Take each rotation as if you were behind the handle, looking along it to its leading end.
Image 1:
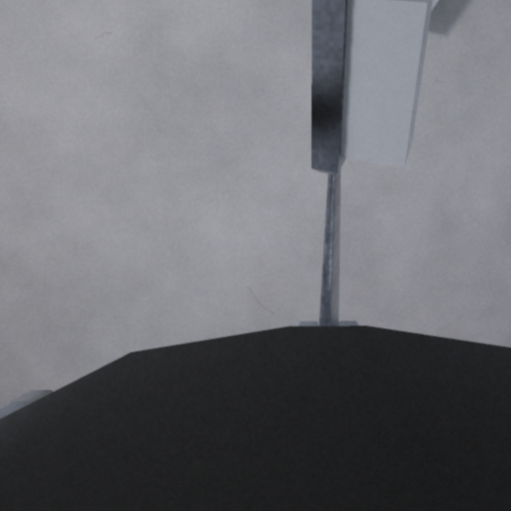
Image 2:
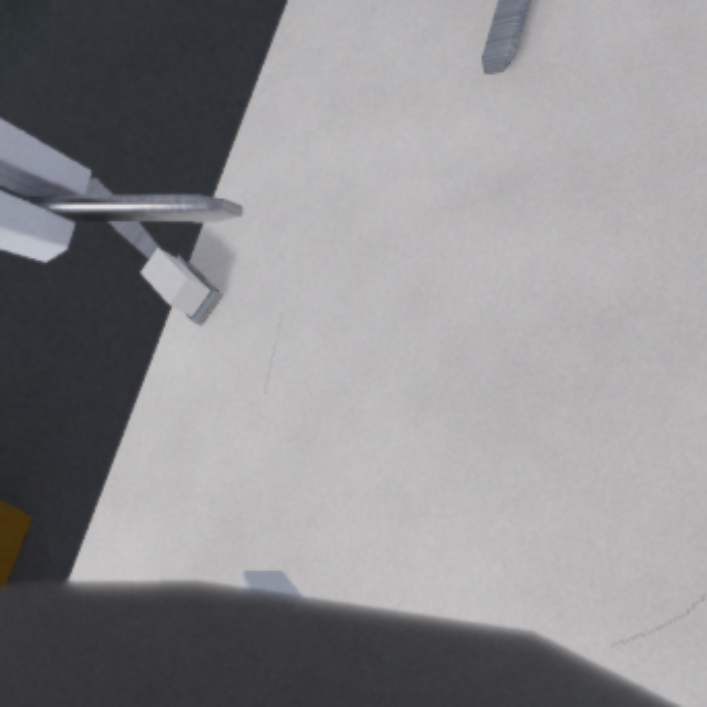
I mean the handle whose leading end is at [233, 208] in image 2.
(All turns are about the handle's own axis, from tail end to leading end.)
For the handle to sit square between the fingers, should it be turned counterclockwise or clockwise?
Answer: counterclockwise

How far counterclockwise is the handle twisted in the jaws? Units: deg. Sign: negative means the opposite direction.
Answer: -17

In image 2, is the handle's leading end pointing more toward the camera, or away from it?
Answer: toward
